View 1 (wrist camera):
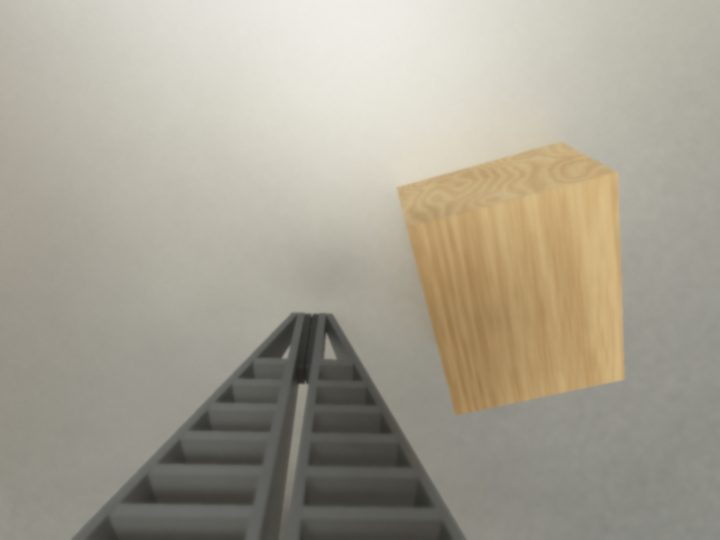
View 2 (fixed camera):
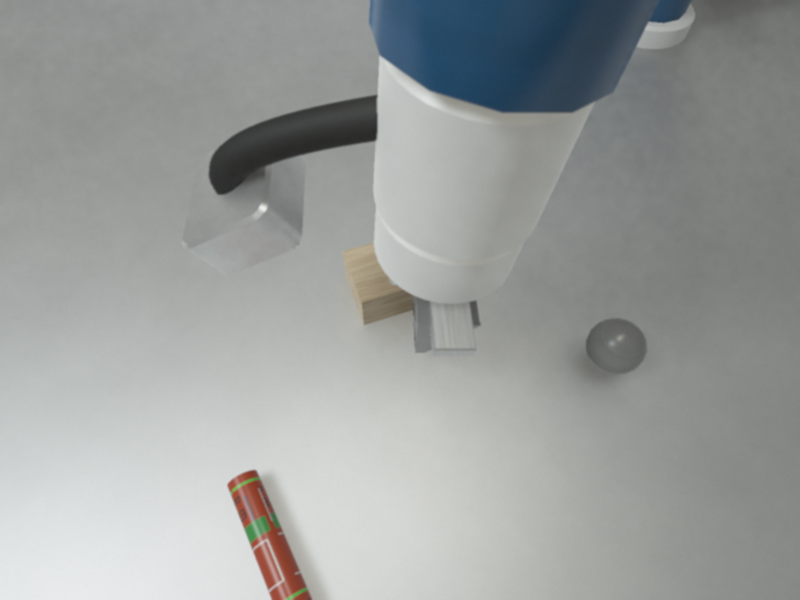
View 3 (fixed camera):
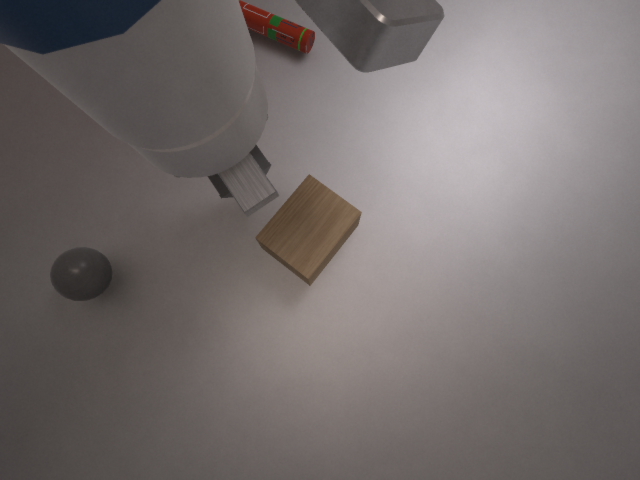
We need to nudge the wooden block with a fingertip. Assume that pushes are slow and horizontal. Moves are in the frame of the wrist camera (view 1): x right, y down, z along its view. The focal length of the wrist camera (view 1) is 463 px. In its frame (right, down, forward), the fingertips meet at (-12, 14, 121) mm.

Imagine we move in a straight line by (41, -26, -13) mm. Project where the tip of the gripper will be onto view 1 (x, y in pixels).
(483, 218)

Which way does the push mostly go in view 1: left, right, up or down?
right

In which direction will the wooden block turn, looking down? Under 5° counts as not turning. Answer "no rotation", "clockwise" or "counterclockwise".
clockwise

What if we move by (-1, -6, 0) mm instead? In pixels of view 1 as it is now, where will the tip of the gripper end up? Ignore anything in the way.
(309, 298)
